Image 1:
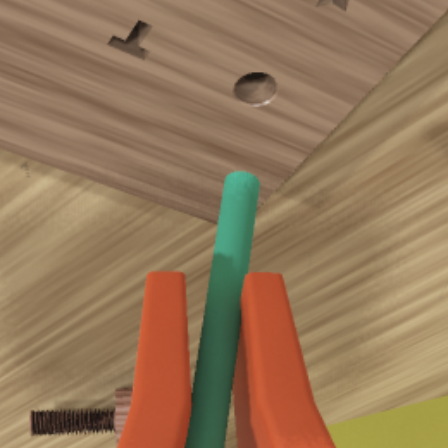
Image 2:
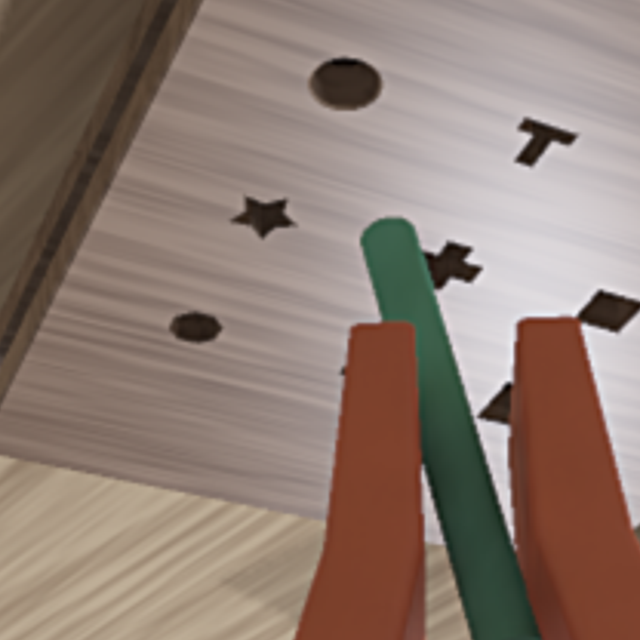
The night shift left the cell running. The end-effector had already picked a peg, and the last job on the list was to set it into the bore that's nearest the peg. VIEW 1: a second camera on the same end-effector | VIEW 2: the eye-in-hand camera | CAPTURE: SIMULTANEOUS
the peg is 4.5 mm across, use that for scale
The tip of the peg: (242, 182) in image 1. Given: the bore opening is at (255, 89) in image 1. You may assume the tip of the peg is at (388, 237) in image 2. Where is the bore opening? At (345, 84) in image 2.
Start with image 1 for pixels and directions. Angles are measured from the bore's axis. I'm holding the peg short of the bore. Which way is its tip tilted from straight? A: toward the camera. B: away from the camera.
A
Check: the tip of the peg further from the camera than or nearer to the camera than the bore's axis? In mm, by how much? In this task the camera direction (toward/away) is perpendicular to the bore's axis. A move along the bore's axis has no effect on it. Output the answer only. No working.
nearer, 0.5 mm
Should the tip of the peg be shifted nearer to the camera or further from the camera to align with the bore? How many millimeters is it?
further, 0.5 mm
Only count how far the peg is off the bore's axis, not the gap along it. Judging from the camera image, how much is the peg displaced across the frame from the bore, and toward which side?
3.0 mm toward the left
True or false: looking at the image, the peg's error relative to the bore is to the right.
False
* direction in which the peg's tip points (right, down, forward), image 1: [0.12, -0.88, 0.46]
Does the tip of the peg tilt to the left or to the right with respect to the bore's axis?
right
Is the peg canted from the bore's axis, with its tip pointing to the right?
yes
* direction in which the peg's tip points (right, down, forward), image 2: [-0.24, -0.78, 0.58]
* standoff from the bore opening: 16.5 mm
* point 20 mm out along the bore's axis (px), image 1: (268, 203)
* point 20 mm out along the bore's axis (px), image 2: (350, 274)
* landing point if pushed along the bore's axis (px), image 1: (233, 89)
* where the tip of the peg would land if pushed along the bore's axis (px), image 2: (381, 82)
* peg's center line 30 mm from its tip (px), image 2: (478, 544)
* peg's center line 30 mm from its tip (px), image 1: (211, 394)
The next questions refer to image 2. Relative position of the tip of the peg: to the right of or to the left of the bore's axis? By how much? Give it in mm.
right, 3.0 mm
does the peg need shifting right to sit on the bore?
no
